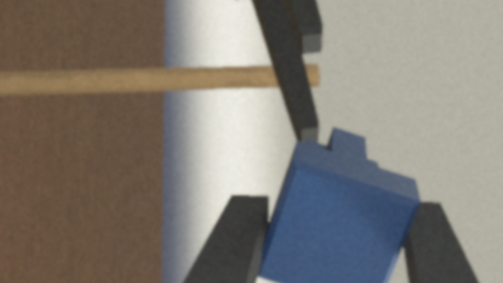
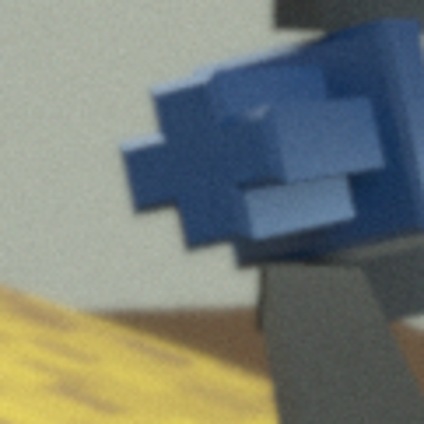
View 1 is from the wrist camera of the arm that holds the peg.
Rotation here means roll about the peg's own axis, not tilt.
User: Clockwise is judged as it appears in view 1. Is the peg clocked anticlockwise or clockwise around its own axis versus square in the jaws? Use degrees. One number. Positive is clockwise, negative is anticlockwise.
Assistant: 17
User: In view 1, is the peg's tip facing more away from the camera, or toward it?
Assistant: Away
